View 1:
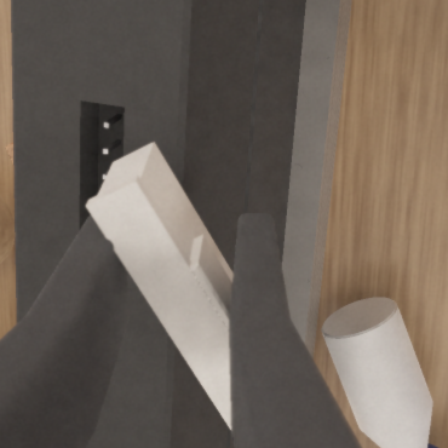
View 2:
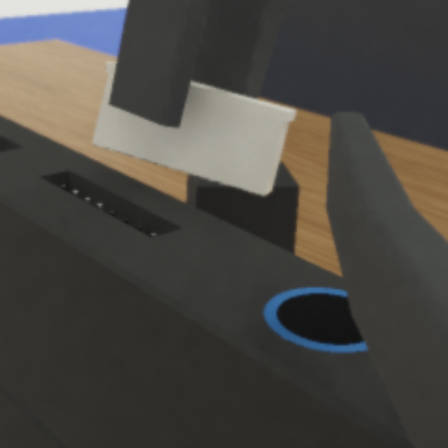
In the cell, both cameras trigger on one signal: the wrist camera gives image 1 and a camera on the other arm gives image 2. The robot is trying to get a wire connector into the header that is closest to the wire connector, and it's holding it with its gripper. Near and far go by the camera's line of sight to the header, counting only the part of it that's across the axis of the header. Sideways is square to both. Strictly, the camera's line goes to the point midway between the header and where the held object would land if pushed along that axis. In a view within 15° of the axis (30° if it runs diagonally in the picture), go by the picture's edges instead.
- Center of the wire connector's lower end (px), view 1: (196, 254)
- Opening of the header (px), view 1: (100, 218)
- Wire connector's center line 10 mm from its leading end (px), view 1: (191, 287)
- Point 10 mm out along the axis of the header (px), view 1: (71, 243)
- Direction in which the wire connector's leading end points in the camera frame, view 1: [0.00, -0.36, 0.93]
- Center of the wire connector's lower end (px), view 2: (180, 168)
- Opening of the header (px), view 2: (106, 200)
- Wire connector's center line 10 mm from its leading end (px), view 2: (192, 119)
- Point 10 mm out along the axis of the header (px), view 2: (107, 150)
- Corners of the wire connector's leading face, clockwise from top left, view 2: (91, 144), (104, 141), (271, 192), (264, 197)
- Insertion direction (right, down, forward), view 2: [-0.05, 0.98, 0.22]
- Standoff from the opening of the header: 3.6 mm
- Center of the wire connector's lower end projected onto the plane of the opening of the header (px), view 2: (180, 185)
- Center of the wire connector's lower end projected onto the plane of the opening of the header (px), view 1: (204, 245)
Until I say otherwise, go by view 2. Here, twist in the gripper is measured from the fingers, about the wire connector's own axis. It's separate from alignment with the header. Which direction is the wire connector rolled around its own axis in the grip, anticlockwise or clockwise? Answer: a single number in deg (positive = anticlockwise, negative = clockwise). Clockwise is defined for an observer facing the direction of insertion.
27
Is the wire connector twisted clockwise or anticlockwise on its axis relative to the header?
Anticlockwise
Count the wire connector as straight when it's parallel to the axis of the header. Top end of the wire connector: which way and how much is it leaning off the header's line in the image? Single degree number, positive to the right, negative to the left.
12°
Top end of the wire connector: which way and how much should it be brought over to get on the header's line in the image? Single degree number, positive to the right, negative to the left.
-12°
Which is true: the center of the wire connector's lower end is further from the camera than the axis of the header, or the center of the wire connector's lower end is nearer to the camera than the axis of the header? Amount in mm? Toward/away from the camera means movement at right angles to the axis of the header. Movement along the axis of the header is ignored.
Further, 9.4 mm
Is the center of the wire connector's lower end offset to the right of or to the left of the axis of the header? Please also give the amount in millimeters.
Right, 14.2 mm
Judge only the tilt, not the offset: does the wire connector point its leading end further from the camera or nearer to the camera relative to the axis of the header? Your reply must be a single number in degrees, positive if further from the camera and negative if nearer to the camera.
-8
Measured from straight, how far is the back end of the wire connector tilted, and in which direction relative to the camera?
8°, away from the camera
